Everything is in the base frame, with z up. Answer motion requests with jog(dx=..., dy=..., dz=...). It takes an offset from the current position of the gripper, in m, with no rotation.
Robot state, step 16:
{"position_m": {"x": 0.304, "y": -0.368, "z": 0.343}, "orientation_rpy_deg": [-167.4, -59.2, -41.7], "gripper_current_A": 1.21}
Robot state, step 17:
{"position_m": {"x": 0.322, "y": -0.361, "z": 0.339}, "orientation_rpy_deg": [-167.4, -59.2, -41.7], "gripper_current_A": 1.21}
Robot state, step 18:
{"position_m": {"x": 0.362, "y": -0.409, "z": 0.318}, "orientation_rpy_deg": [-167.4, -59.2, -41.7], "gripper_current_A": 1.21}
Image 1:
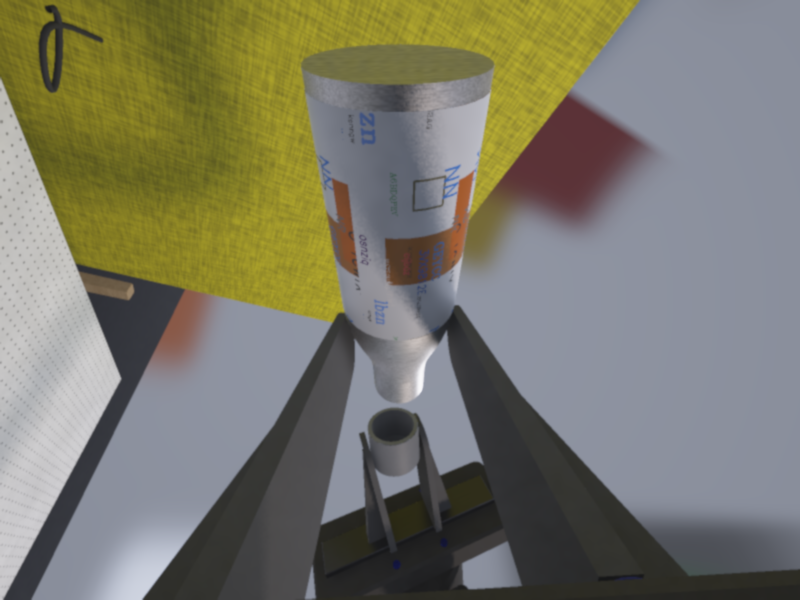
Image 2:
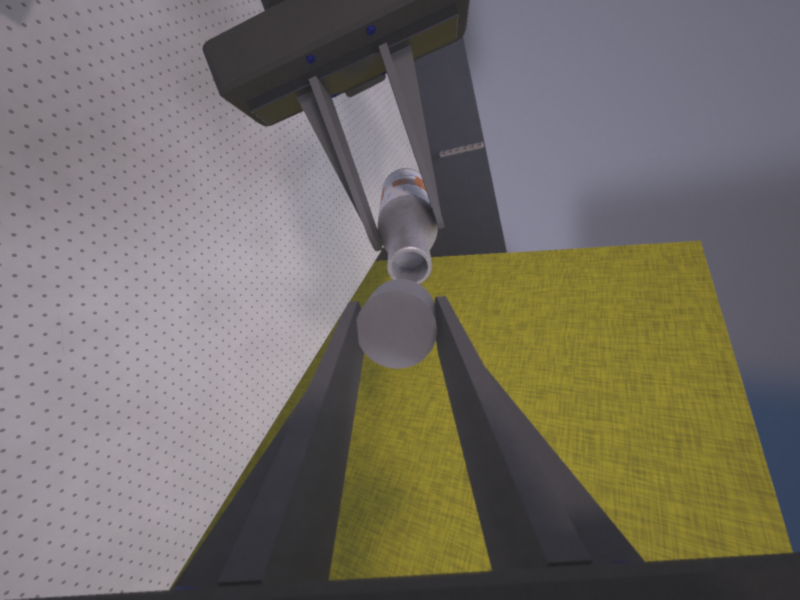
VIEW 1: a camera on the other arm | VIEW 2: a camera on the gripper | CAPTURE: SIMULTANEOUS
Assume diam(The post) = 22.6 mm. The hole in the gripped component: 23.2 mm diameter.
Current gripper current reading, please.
1.21 A
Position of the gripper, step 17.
{"x": 0.322, "y": -0.361, "z": 0.339}
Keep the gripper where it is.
jog(dx=0.000, dy=0.000, dz=0.000)
